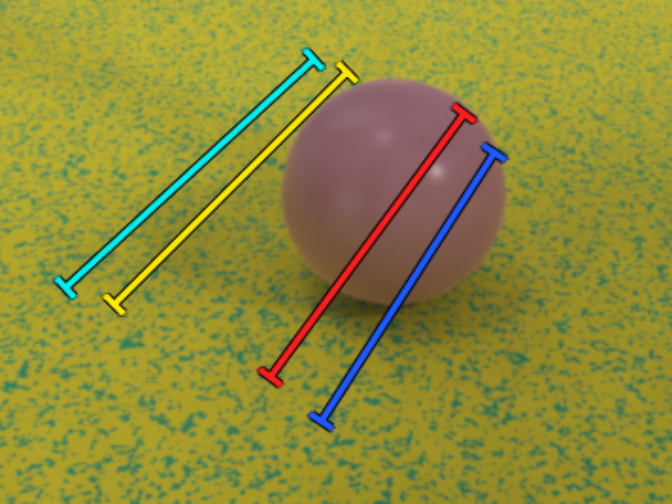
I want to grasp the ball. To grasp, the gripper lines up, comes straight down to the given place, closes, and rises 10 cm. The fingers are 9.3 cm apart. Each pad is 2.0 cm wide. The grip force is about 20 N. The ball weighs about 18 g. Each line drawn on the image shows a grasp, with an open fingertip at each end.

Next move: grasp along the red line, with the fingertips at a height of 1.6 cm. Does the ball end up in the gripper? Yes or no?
Yes
